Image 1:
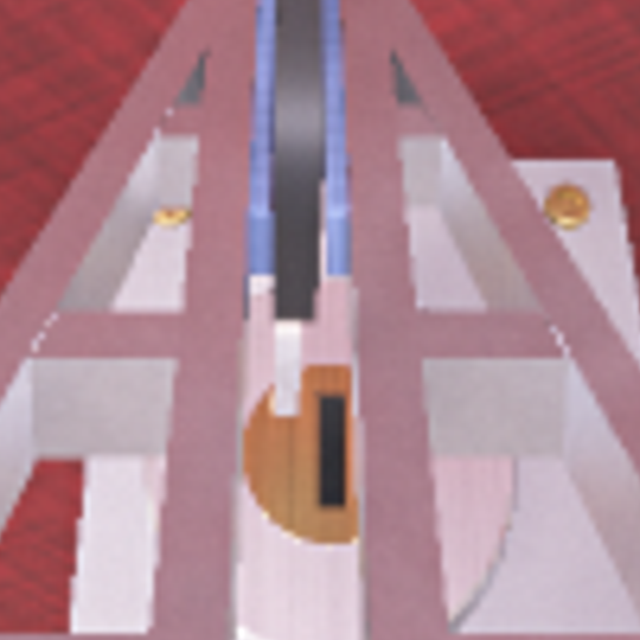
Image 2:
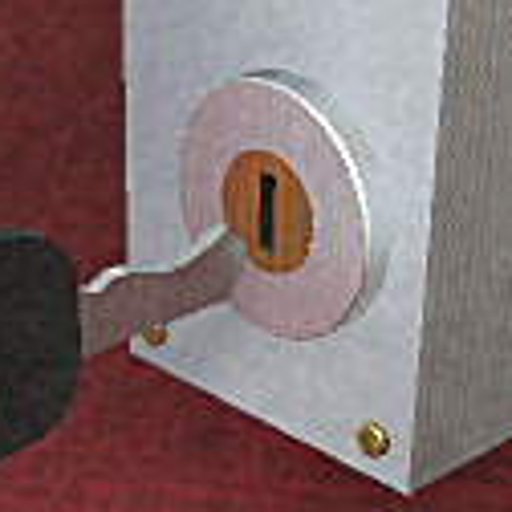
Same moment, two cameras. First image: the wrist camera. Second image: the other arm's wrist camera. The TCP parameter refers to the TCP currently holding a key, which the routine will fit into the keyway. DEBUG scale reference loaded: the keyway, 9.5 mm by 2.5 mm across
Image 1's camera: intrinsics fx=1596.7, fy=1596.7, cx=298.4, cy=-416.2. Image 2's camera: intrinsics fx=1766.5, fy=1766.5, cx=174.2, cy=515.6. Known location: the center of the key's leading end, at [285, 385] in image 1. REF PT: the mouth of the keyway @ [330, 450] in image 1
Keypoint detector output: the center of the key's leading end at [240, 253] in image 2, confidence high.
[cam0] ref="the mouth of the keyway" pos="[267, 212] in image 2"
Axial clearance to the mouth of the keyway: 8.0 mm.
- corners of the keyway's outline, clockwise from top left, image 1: [315, 394], [344, 394], [346, 510], [315, 510]
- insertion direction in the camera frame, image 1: [0.00, 0.81, 0.58]
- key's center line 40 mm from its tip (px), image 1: [297, 75]
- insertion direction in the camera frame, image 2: [0.73, -0.37, 0.57]
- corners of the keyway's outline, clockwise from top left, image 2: [260, 171], [275, 177], [273, 253], [258, 247]
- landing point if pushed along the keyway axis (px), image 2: [289, 233]
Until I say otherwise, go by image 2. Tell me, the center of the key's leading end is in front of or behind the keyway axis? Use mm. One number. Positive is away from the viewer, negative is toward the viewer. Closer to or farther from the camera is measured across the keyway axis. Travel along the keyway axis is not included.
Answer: -2.4
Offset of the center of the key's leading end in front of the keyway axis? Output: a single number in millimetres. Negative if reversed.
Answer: 2.4
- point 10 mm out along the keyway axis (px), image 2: [204, 237]
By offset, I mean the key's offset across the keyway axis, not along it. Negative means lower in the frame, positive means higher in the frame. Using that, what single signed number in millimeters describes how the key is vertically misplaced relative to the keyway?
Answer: -3.1 mm
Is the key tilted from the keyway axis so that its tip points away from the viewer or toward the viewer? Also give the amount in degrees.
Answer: toward, 1°
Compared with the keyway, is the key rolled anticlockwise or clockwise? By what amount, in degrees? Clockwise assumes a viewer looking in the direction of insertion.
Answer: 0°
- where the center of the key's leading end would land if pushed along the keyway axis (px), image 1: [286, 434]
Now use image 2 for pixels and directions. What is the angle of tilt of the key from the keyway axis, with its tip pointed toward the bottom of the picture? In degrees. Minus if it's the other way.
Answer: 1
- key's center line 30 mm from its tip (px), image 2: [28, 335]
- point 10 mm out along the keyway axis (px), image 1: [331, 388]
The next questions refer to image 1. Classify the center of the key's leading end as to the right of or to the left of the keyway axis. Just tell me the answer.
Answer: left
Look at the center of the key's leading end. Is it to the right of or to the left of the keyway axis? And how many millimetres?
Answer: left, 3.8 mm
